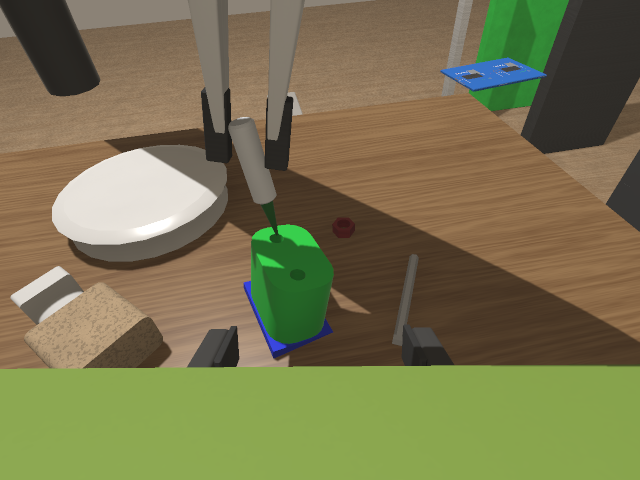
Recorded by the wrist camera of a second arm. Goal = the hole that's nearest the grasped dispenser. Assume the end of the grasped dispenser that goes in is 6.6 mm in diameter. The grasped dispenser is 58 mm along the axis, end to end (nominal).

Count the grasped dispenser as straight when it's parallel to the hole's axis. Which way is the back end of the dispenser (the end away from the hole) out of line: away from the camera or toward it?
Away from the camera
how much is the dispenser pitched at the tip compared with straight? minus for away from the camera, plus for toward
+2°
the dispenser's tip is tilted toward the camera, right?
yes
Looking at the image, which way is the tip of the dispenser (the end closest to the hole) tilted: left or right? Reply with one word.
right
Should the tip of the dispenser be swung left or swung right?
It should be swung left.
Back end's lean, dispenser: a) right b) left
b
